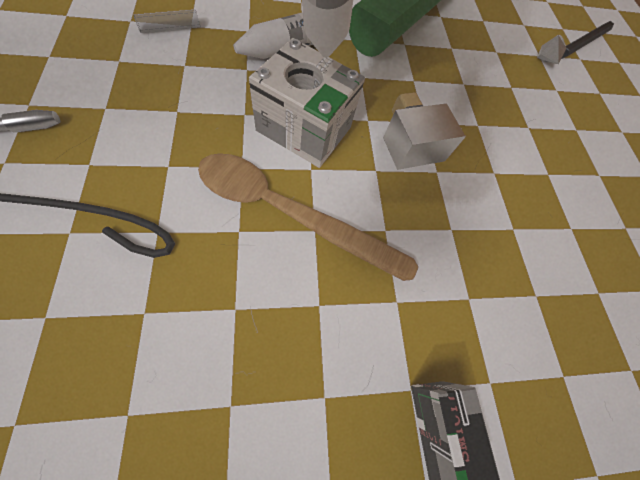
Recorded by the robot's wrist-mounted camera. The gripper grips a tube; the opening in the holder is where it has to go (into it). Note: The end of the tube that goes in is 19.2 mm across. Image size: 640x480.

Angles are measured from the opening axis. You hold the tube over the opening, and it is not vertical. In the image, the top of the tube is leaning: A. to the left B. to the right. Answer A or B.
A

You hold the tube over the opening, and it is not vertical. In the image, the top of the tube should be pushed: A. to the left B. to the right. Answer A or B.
B

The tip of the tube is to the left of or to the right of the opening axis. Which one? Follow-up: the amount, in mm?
9.5 mm right

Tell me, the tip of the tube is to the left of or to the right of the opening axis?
right

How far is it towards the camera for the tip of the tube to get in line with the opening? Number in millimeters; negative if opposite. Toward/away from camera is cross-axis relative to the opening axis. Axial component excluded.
-0.9

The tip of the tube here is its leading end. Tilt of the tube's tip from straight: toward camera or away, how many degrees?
Away, 22°

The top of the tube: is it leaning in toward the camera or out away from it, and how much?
In toward the camera, 22 degrees

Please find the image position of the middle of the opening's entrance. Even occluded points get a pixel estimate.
(304, 74)

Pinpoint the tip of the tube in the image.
(325, 52)

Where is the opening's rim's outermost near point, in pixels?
(302, 88)

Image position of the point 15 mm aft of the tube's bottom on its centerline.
(326, 28)

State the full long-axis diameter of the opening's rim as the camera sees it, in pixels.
39

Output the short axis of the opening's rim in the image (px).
27

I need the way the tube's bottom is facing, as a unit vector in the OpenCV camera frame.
[0.00, 0.00, 1.00]

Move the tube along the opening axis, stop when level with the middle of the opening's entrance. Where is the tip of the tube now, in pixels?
(322, 78)
